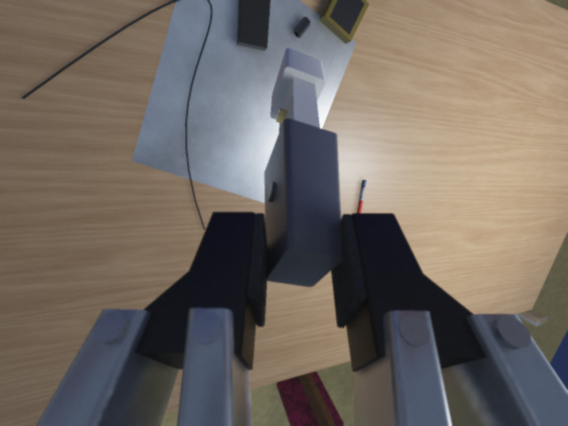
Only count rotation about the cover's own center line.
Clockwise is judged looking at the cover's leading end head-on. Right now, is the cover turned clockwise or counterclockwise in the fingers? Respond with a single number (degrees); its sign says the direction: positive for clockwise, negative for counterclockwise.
-19
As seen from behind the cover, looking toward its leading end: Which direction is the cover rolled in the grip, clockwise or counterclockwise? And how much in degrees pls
clockwise, 19 deg
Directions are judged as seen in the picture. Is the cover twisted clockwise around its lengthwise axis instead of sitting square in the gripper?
yes
